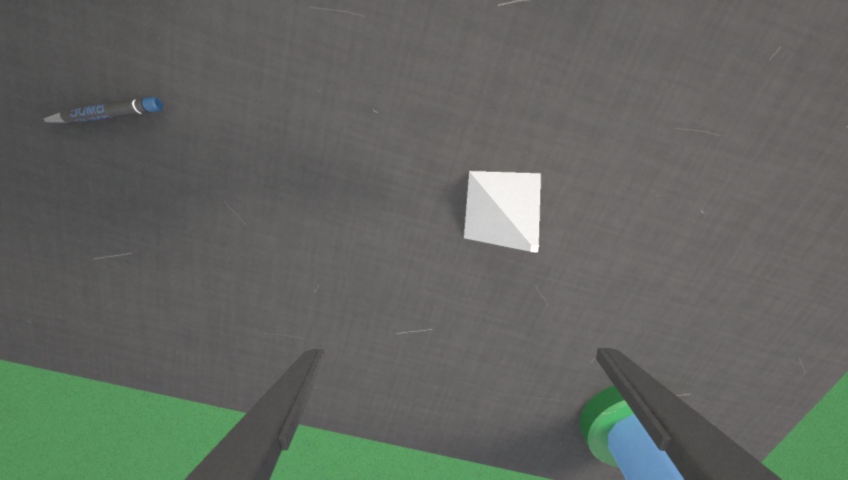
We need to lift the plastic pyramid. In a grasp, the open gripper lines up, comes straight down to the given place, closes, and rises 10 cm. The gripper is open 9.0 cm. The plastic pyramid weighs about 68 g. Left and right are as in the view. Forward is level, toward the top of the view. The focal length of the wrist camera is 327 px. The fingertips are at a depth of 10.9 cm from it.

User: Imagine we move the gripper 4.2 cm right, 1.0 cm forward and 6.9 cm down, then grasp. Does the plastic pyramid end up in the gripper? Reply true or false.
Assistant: true
